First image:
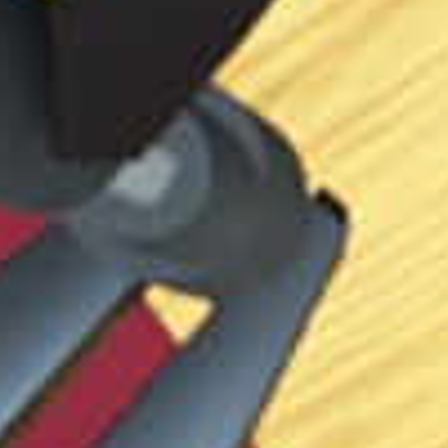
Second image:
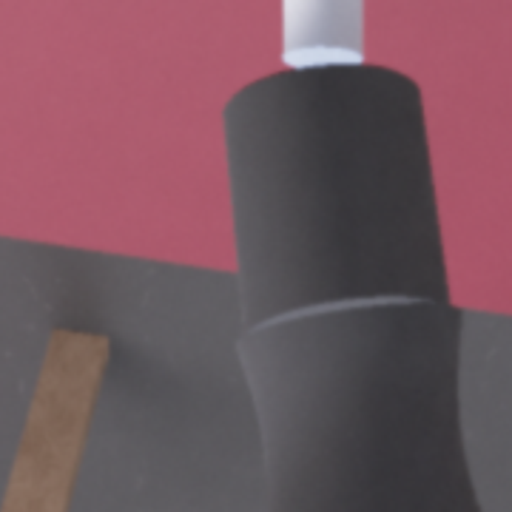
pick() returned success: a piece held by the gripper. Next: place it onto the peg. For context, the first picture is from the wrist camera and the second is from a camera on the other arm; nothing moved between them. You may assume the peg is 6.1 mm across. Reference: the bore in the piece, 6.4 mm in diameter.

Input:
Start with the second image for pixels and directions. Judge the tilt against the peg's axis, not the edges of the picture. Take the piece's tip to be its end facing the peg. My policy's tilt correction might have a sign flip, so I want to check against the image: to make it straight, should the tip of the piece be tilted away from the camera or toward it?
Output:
The tip should be tilted toward the camera.

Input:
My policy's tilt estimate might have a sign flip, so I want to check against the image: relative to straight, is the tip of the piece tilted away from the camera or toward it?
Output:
The tip is tilted away from the camera.

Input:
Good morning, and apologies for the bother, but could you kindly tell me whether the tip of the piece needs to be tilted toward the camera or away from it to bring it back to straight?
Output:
Toward

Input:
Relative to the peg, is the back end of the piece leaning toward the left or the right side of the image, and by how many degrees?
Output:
Toward the right side, 7.0 degrees

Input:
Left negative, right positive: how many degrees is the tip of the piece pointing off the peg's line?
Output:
-7.0°
